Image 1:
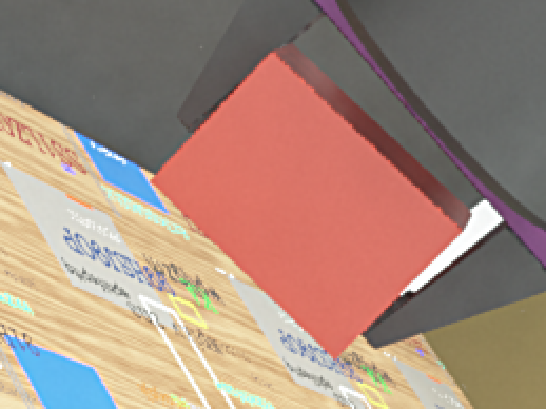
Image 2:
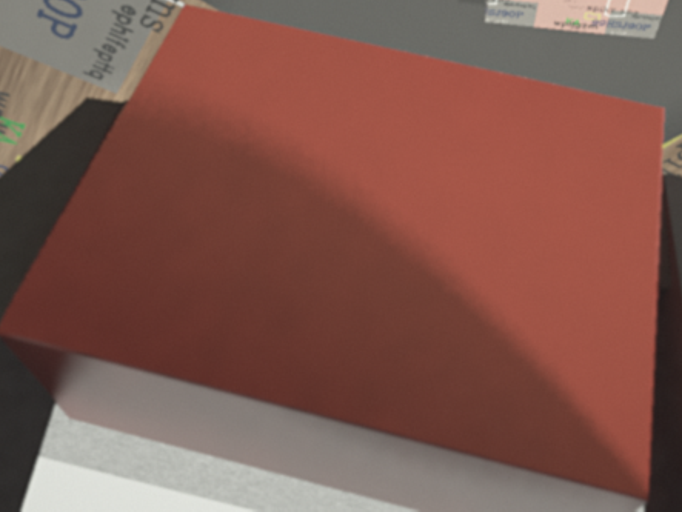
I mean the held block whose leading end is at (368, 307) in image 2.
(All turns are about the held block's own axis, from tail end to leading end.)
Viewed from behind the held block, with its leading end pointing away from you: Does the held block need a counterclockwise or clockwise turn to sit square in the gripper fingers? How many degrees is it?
counterclockwise, 6.2 degrees

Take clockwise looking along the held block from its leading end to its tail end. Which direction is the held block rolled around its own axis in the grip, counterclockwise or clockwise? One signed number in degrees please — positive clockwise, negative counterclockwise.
-6.2

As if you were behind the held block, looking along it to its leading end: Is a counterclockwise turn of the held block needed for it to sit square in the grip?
yes
